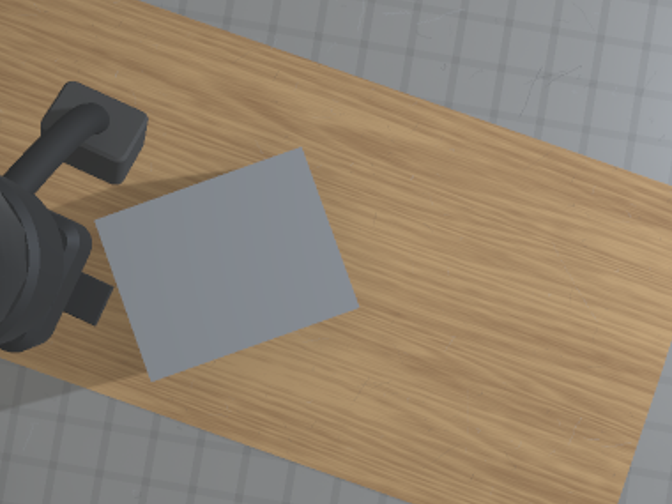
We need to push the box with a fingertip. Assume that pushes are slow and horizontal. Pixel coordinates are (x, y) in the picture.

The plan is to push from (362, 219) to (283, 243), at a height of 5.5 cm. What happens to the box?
It slides along with almost no turn.
